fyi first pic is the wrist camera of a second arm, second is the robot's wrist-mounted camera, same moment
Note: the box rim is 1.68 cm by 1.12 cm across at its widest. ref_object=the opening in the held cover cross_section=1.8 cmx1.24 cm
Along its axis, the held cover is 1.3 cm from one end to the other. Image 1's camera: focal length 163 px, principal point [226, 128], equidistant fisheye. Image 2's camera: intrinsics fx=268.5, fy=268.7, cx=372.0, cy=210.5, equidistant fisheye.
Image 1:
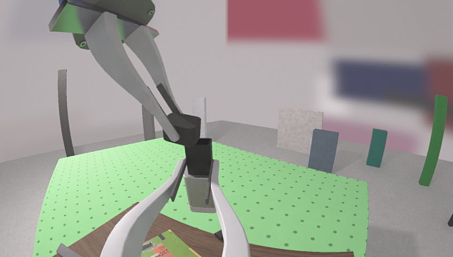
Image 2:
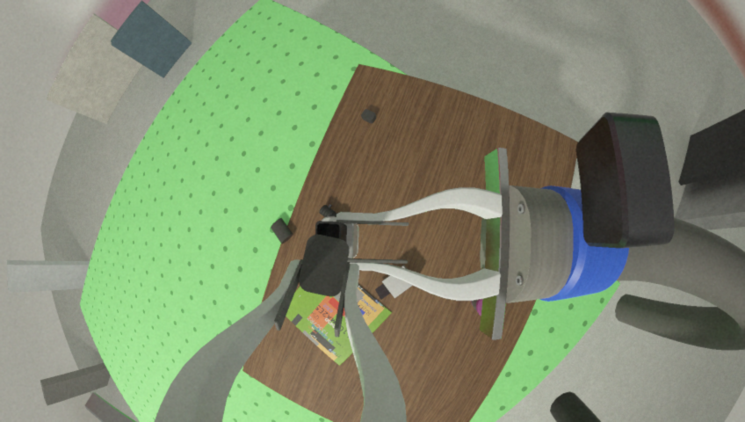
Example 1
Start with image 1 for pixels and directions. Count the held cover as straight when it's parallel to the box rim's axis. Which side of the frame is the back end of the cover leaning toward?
Right
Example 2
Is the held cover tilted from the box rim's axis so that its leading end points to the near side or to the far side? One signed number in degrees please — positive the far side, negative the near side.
11
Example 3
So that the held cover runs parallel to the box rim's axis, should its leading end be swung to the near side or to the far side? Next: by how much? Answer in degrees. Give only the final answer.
Near side, 11°
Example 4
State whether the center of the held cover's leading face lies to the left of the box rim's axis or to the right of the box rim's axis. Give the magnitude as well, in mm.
Left, 10.3 mm
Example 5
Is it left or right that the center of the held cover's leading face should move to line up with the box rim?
Right
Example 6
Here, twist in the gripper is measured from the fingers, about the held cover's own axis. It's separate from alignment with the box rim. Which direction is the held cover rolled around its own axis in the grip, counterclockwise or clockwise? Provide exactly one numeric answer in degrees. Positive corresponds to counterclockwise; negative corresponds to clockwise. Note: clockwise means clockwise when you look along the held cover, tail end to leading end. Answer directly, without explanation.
-8
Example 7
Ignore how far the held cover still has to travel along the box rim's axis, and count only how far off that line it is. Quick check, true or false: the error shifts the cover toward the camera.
False
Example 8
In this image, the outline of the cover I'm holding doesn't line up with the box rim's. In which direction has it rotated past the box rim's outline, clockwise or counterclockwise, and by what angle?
Clockwise, 9°.
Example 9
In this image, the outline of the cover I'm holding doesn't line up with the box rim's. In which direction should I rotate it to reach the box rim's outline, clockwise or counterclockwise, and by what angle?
Counterclockwise, 9°.
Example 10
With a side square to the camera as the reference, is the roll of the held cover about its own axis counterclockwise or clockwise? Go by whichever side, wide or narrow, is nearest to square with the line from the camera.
Clockwise
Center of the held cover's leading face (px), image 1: [181, 137]
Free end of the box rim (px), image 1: [198, 141]
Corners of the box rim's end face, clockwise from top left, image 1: [187, 137], [212, 138], [210, 145], [183, 144]
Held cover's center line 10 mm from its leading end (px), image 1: [181, 123]
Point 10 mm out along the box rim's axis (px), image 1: [197, 126]
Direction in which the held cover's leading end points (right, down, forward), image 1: [-0.13, 0.86, 0.49]
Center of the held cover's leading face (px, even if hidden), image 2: [325, 266]
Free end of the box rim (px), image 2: [327, 240]
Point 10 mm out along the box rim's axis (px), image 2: [322, 241]
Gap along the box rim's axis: 2.6 mm
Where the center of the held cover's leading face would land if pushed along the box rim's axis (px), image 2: [326, 265]
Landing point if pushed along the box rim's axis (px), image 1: [182, 140]
